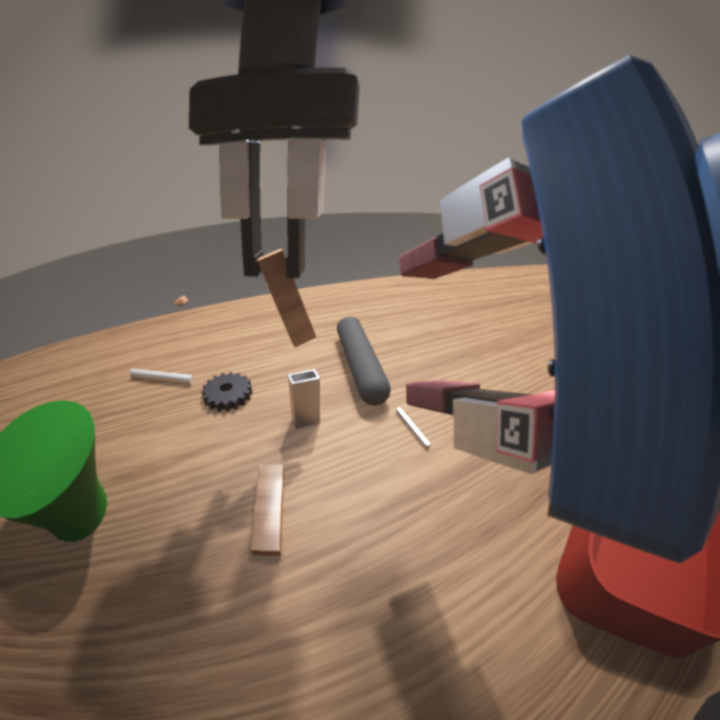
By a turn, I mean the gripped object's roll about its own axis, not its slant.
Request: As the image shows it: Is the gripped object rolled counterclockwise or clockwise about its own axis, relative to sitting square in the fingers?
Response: counterclockwise
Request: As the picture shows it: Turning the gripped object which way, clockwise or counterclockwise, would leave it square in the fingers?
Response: clockwise
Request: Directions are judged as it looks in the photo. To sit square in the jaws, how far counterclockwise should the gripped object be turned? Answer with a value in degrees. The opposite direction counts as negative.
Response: -28
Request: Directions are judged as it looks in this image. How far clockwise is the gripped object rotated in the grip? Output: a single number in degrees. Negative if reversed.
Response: -28
